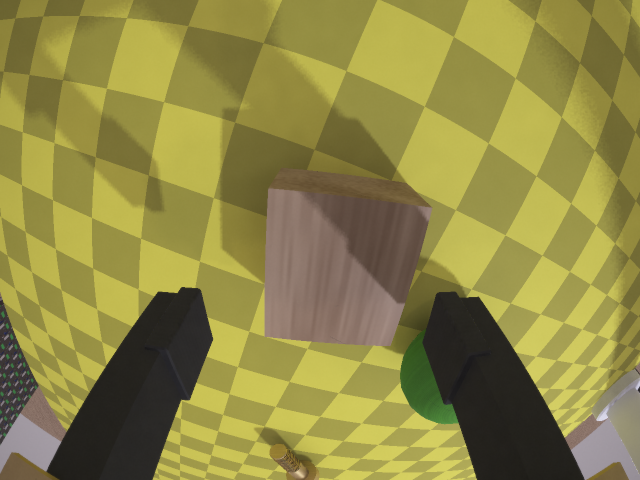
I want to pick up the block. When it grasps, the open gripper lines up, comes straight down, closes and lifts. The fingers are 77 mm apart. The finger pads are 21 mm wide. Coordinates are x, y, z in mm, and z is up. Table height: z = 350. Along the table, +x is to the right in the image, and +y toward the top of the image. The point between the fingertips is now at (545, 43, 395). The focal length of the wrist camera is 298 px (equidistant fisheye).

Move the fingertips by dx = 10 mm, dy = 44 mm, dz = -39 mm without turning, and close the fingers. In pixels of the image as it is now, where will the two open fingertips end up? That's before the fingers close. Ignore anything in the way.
(246, 164) and (436, 170)

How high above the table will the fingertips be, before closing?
6 mm

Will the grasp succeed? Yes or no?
Yes
